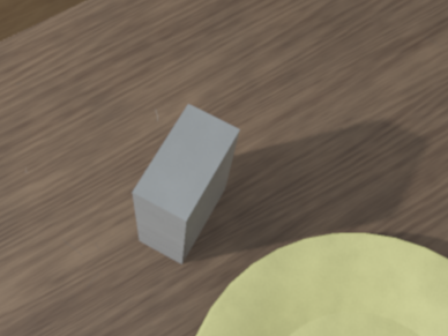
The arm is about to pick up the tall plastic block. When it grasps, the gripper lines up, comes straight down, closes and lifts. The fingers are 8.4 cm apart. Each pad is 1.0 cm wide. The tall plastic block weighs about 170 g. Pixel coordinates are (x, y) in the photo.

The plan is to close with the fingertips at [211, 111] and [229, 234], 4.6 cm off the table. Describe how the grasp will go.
It slips out as the fingers close.
